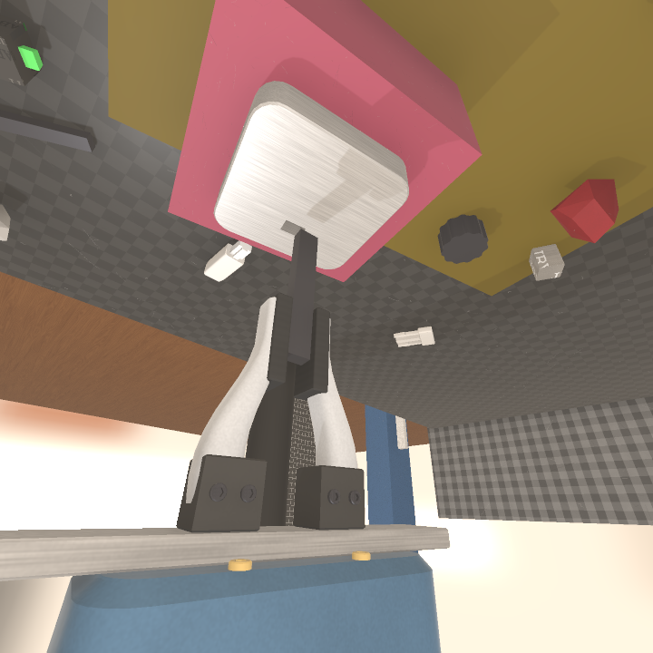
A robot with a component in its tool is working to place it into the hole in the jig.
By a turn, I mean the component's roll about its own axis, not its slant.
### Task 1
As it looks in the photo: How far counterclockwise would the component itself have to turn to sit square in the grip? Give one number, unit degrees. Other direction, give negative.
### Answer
0
